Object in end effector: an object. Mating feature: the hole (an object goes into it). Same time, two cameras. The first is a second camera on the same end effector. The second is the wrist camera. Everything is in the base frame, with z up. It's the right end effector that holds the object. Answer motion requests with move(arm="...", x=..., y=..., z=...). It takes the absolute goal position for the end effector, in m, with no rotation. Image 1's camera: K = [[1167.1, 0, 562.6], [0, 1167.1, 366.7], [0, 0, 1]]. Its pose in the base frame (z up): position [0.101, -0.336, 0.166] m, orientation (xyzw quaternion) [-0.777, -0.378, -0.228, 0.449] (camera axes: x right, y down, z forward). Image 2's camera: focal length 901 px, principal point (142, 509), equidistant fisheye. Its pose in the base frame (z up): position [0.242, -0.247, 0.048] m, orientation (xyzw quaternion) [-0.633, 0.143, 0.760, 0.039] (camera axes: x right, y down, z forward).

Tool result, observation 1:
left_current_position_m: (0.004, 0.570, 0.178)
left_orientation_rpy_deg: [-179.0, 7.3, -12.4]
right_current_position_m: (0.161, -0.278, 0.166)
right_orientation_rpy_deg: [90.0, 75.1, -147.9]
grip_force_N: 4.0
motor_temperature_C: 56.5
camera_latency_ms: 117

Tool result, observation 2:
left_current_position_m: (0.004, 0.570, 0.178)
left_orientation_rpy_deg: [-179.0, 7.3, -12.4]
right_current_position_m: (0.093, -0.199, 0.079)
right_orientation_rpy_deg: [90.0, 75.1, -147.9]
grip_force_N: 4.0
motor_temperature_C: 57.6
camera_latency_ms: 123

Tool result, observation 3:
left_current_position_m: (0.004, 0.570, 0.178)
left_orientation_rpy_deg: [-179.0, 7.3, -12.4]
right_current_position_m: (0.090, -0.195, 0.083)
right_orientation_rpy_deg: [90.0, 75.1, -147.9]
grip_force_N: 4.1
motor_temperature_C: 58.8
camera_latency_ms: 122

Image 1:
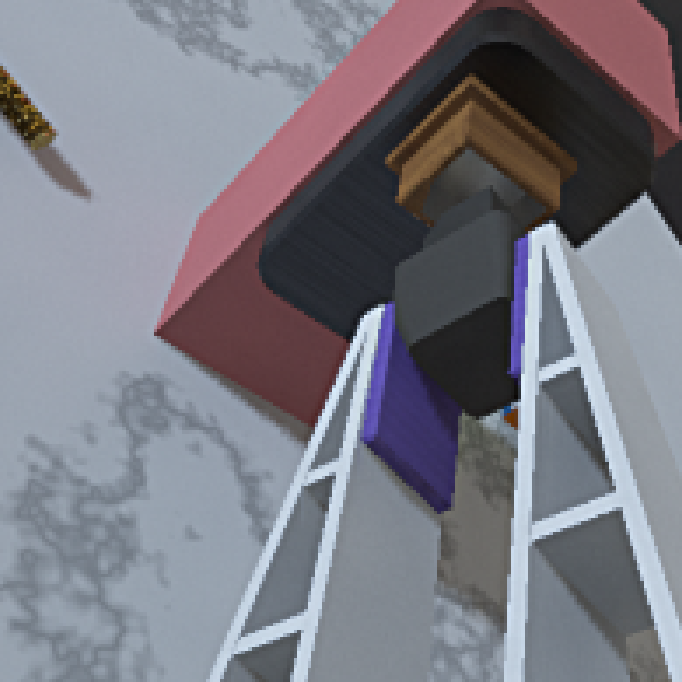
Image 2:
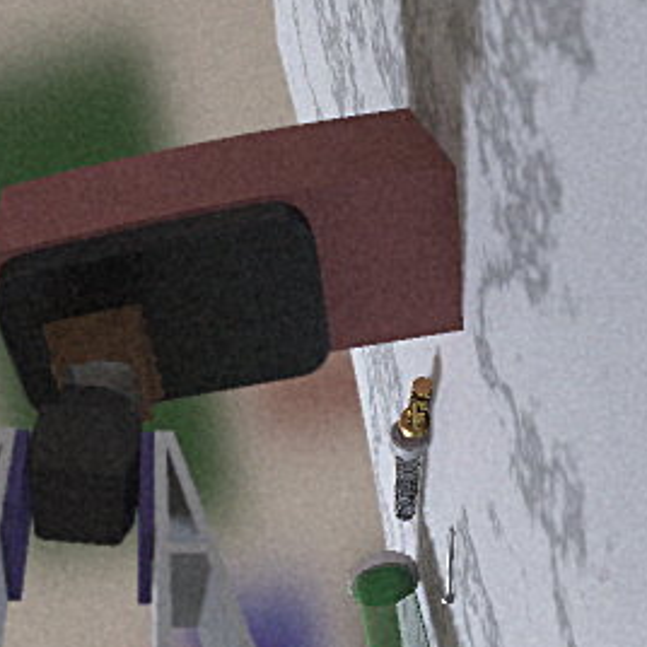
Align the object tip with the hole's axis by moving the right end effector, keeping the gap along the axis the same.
move(arm="right", x=0.089, y=-0.195, z=0.082)
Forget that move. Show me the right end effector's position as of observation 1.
(0.161, -0.278, 0.166)
